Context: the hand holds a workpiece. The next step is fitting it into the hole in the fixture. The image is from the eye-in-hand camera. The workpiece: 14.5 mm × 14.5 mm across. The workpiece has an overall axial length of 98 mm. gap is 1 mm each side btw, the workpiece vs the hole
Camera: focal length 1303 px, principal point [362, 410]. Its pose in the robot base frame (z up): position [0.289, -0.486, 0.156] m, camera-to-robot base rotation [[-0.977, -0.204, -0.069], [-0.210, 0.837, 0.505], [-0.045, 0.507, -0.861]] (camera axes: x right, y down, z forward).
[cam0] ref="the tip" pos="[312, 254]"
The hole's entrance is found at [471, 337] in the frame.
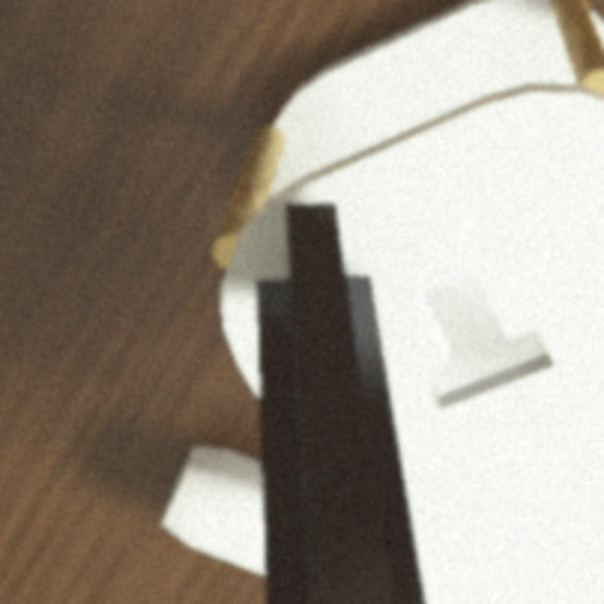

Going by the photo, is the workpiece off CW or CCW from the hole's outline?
It's off 25.1° CW.
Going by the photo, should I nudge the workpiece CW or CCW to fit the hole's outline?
Nudge it 25.1° CCW.
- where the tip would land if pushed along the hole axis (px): [313, 248]
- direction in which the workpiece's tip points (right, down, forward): [-0.08, -0.59, 0.80]
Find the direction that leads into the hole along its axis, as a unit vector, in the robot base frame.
[0.00, 0.00, -1.00]
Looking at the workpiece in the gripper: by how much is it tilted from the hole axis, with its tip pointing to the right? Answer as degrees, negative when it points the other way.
-7.5
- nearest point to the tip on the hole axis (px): [472, 344]
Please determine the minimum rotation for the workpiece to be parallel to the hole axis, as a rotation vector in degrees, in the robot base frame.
[4, 8, 0]
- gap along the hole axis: 1.7 mm
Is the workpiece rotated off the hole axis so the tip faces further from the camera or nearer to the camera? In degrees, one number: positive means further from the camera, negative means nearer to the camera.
-5.9
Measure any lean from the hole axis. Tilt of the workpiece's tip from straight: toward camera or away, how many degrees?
Toward, 5.9°
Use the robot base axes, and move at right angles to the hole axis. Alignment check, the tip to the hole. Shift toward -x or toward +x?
-x
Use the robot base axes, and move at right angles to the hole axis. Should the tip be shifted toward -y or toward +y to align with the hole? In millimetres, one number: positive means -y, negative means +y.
-7.5
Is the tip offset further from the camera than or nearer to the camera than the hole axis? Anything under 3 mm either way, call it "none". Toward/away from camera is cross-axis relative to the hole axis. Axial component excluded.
nearer
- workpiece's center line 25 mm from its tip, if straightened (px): [294, 348]
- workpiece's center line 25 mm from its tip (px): [324, 369]
